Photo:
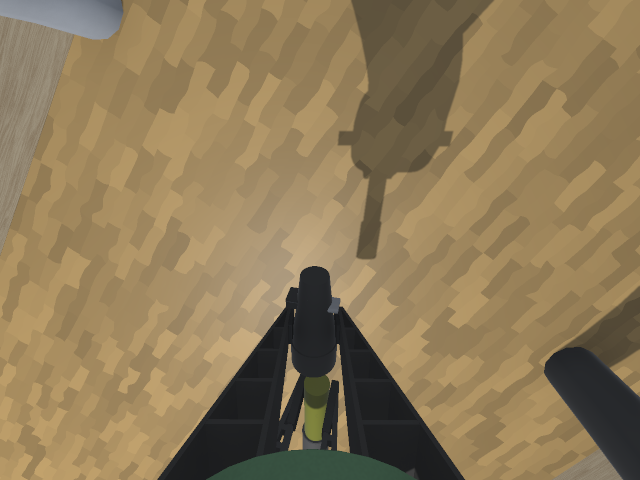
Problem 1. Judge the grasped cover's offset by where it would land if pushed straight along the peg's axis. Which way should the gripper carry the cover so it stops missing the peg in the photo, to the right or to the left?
It should carry it to the right.
